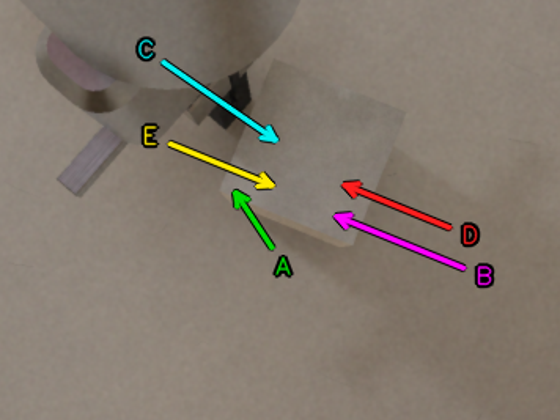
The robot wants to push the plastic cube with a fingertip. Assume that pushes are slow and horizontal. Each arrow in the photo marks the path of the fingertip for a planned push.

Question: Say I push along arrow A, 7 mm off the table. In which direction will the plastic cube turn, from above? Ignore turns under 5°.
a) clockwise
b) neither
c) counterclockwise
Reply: a

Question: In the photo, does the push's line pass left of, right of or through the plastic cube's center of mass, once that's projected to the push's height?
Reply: Left of it

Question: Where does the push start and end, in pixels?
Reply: From (272, 247) to (235, 192)
